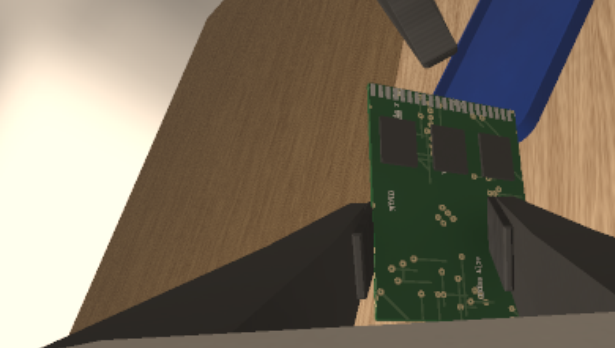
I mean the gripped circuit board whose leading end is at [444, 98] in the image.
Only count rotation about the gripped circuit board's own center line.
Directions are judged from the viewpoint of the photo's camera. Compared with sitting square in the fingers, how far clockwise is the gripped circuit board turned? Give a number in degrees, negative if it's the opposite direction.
24

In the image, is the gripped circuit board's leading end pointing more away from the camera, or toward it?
Away

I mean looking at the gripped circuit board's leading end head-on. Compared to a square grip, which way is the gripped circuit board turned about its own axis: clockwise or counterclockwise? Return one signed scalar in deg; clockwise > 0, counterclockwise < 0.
-24

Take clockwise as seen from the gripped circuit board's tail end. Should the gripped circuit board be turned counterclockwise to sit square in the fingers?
Yes

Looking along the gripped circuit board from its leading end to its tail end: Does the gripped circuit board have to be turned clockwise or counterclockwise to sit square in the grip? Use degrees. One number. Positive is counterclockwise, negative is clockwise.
-24
